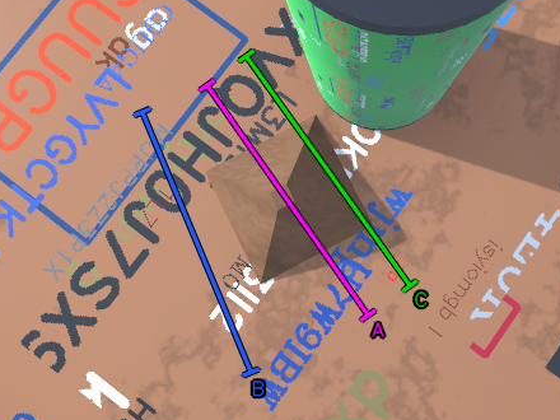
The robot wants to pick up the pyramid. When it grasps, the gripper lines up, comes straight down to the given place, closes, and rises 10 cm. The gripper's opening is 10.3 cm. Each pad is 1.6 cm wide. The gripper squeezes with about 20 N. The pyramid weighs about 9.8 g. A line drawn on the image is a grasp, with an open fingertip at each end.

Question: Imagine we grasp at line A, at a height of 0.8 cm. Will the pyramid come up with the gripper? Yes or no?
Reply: No
